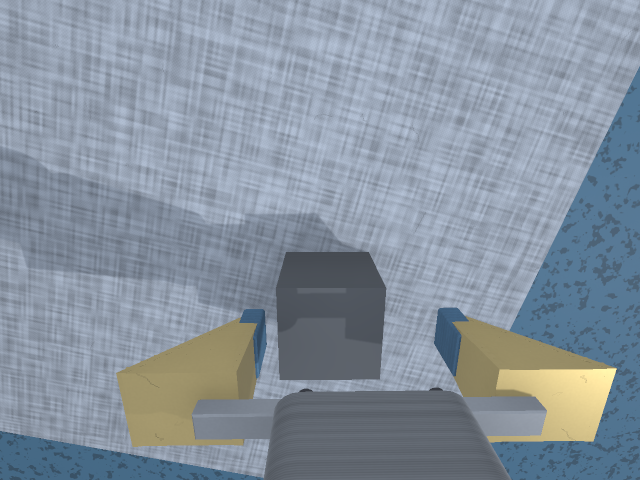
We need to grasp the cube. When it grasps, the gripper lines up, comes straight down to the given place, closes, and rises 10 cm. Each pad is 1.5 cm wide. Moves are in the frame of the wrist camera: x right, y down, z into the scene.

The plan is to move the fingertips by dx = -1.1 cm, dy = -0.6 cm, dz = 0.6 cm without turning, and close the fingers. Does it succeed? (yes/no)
yes

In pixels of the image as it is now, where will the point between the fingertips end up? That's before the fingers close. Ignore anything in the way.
[324, 309]

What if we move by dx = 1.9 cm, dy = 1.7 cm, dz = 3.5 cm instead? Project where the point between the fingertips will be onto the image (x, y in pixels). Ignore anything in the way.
[381, 342]
